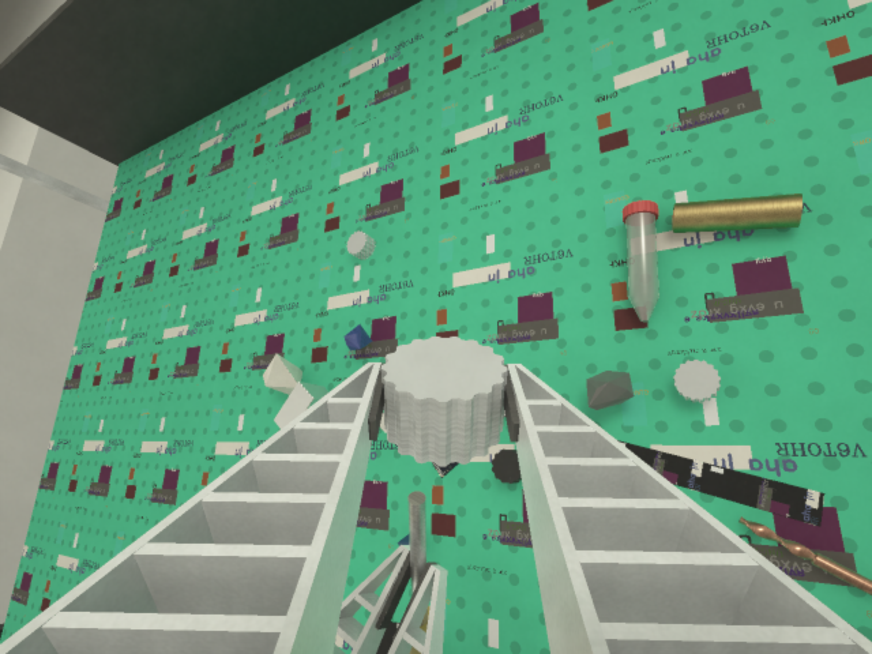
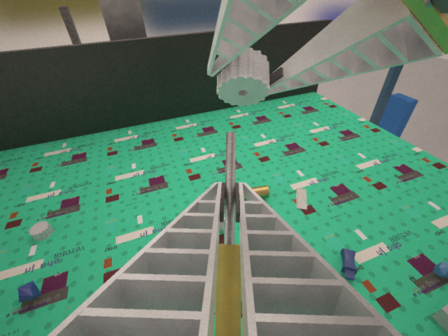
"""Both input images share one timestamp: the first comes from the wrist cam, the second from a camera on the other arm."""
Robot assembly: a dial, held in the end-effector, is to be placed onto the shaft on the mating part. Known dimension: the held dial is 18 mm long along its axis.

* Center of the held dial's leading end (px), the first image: (443, 424)
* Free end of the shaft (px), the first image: (416, 498)
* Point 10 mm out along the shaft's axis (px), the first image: (416, 471)
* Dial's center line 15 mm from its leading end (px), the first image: (444, 376)
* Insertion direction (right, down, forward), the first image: [0.00, 0.90, 0.44]
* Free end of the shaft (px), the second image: (231, 133)
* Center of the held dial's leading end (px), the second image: (242, 93)
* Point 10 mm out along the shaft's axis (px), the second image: (231, 116)
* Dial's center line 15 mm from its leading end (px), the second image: (242, 70)
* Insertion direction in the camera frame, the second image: [-0.02, 0.97, -0.25]
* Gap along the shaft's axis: 27.1 mm
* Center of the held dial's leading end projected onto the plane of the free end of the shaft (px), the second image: (242, 136)
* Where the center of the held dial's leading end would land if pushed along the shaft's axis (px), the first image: (443, 499)

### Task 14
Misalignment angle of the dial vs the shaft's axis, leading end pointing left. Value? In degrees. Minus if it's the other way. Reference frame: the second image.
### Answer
0

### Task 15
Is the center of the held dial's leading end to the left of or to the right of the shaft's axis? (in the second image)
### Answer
Right

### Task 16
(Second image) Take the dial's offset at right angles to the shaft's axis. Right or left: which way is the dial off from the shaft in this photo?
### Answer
It's off to the right.

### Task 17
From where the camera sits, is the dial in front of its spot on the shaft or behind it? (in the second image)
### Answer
behind

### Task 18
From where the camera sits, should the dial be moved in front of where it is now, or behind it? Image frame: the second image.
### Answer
in front
